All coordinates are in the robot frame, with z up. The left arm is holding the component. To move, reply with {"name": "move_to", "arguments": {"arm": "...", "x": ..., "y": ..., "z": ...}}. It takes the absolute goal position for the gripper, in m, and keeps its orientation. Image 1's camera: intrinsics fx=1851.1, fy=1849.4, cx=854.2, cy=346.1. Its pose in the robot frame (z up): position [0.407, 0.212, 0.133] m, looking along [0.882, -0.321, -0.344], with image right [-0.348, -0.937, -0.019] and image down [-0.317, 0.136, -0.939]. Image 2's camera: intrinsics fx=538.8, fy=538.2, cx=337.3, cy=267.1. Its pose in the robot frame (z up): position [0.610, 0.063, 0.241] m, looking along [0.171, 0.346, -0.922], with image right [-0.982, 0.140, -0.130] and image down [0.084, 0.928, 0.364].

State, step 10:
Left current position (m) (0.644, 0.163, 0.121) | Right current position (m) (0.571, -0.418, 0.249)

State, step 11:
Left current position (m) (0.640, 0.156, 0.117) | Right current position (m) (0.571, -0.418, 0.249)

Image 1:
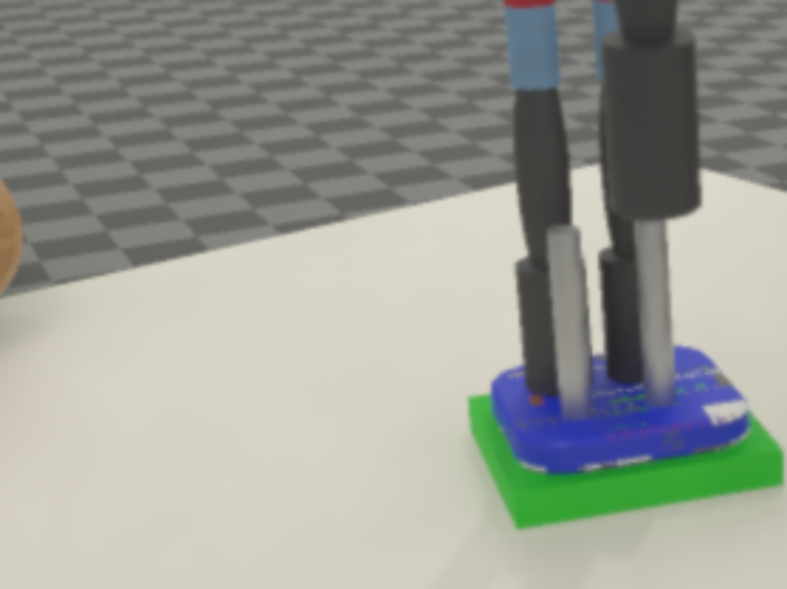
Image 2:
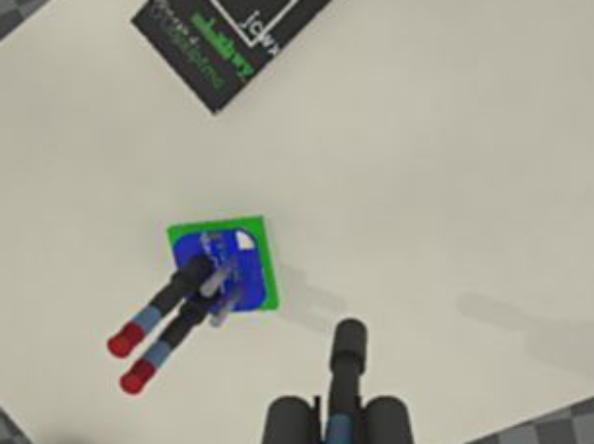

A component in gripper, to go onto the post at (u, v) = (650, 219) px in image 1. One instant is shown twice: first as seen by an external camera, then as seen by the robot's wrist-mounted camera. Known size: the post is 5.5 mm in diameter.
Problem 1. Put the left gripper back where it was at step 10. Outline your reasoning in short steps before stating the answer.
Now at (0.640, 0.156, 0.117)
Move by (0.004, 0.007, 0.004)
x: 0.640 + 0.004 = 0.644
y: 0.156 + 0.007 = 0.163
z: 0.117 + 0.004 = 0.121
Final answer: {"name": "move_to", "arguments": {"arm": "left", "x": 0.644, "y": 0.163, "z": 0.121}}

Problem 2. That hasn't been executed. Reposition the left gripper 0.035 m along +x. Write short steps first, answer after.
Now at (0.640, 0.156, 0.117)
Move by (0.035, 0.000, 0.000)
x: 0.640 + 0.035 = 0.675
y: 0.156 + 0.000 = 0.156
z: 0.117 + 0.000 = 0.117
Final answer: {"name": "move_to", "arguments": {"arm": "left", "x": 0.675, "y": 0.156, "z": 0.117}}
